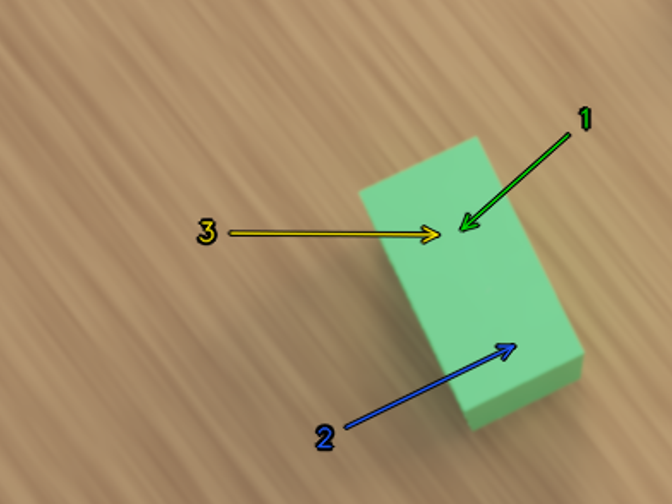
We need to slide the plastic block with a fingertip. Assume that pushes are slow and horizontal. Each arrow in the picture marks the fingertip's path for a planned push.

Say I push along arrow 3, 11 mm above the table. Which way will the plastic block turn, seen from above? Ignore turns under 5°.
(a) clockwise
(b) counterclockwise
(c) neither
a
